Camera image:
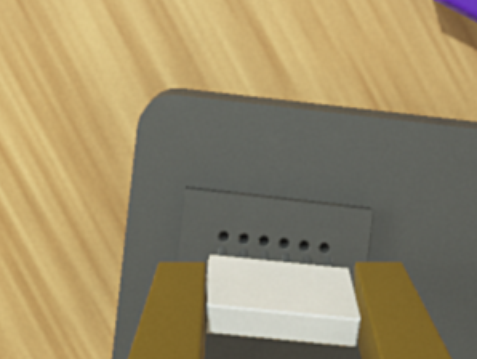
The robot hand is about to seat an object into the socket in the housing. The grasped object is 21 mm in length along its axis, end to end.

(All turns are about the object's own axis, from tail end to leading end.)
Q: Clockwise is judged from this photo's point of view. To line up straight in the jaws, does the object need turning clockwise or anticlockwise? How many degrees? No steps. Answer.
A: anticlockwise, 6 deg
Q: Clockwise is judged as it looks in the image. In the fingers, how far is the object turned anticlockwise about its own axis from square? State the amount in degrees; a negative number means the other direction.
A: -6
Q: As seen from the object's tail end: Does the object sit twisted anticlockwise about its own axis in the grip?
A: no
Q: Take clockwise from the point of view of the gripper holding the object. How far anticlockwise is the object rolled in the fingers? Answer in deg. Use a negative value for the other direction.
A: -6
